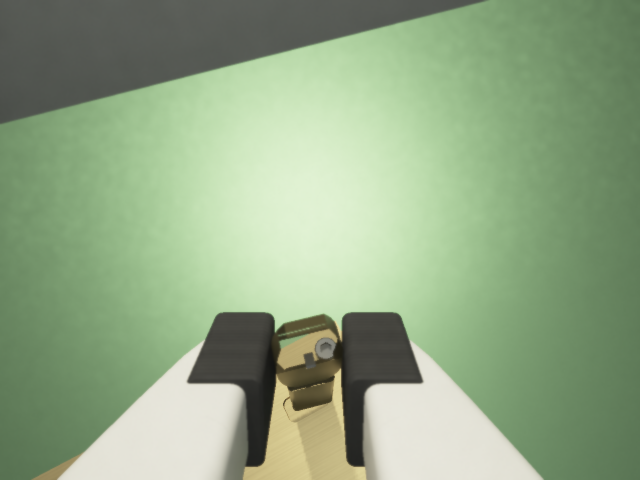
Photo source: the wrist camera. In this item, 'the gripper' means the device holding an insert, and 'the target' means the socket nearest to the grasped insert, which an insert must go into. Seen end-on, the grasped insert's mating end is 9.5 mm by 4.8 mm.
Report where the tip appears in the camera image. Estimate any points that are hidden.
(311, 397)

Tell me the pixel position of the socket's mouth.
(306, 402)

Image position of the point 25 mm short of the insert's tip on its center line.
(309, 371)

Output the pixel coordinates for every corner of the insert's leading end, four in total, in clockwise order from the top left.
(290, 392), (327, 382), (332, 402), (294, 411)

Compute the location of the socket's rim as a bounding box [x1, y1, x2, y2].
[280, 379, 332, 425]

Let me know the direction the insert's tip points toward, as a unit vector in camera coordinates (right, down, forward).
[0.00, 0.46, 0.89]

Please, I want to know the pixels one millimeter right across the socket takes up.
4.2

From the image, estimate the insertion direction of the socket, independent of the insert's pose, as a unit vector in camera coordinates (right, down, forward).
[0.06, 0.40, 0.92]

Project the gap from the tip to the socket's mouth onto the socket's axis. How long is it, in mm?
Can't tell exactly from nearly end-on: about 0 to 6 mm. A side view would help.

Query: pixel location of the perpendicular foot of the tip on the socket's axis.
(305, 400)

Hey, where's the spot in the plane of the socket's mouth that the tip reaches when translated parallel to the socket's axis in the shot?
(312, 398)

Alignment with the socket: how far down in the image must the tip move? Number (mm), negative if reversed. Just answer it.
0.7

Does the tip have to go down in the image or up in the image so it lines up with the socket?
Down

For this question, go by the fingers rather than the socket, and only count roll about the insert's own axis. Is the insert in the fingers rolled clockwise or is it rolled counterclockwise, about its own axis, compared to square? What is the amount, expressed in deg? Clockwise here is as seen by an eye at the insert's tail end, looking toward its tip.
14 degrees counterclockwise

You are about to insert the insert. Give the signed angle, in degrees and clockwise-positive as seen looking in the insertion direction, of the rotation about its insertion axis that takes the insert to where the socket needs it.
-13°

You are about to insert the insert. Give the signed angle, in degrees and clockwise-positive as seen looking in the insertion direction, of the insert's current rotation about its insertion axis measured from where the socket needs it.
+13°

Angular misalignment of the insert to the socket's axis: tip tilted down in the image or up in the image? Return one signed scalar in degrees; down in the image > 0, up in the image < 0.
4

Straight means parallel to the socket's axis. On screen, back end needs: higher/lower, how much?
Lower, 4°

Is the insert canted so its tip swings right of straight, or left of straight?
Left
